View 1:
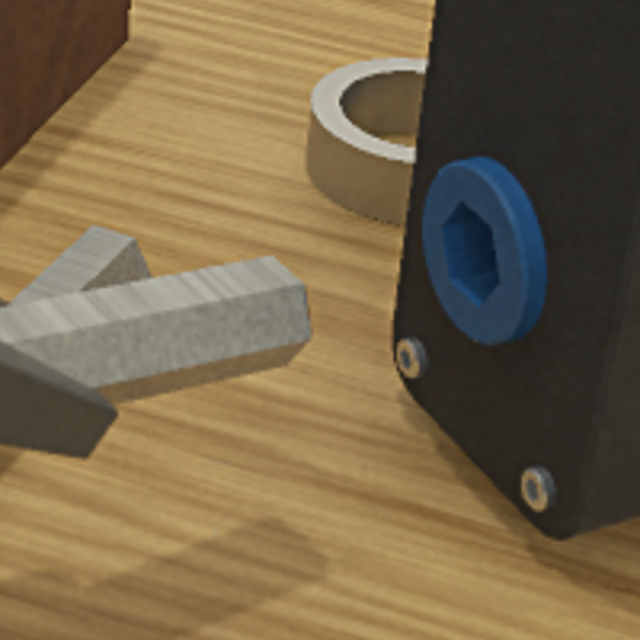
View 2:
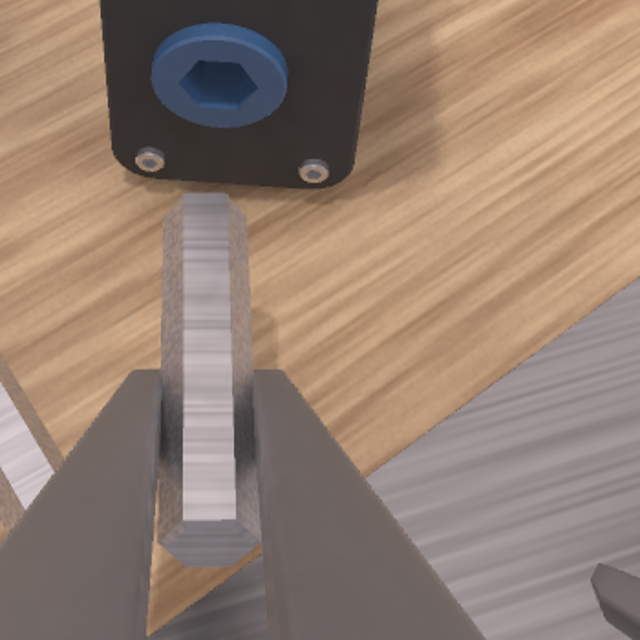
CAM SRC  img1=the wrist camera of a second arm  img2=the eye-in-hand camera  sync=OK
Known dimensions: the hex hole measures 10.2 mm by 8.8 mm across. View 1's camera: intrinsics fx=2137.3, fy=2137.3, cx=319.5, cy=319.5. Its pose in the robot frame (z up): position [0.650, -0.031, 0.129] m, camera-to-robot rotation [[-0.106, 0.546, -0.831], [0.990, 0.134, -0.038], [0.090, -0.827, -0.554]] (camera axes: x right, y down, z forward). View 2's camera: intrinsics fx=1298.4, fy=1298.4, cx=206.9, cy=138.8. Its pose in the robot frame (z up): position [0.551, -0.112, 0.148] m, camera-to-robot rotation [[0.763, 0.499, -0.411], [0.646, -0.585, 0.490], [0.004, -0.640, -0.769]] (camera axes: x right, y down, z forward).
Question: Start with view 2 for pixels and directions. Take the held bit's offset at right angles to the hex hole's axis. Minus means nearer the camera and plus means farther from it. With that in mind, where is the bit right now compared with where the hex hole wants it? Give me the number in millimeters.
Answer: +1.4 mm
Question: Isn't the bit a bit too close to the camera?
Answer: No
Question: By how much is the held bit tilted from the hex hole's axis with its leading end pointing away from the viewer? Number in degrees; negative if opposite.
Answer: +5.9
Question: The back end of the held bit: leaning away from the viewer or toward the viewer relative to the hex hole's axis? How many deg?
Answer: 5.9 deg toward
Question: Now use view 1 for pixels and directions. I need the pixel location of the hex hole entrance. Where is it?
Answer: (470, 254)
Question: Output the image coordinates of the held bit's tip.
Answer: (284, 309)
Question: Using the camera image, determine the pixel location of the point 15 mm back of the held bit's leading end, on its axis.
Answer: (140, 340)
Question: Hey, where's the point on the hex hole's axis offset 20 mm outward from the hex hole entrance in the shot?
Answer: (279, 298)
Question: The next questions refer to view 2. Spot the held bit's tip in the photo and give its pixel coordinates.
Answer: (205, 214)
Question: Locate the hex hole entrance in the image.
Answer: (218, 85)
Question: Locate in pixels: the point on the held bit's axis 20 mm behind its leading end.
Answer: (206, 353)
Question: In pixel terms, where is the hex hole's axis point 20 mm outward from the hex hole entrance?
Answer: (204, 211)
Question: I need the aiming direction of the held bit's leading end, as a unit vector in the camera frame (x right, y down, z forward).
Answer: [-0.01, -0.70, 0.71]
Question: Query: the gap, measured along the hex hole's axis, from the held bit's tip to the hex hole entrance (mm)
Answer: 19.4
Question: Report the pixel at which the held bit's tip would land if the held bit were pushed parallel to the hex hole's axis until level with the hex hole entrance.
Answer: (218, 92)
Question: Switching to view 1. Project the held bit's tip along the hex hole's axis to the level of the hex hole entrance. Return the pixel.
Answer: (468, 266)
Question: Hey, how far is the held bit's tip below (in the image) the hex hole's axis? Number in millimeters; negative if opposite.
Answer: +1.1
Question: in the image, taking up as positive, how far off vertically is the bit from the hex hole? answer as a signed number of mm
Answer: -1.1 mm
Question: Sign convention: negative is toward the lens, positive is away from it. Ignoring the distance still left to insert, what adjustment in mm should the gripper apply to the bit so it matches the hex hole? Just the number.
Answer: -0.9
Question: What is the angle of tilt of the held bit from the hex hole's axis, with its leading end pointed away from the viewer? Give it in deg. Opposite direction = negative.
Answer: +7.8
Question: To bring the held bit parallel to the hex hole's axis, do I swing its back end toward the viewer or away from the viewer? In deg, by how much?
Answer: 7.8 deg away
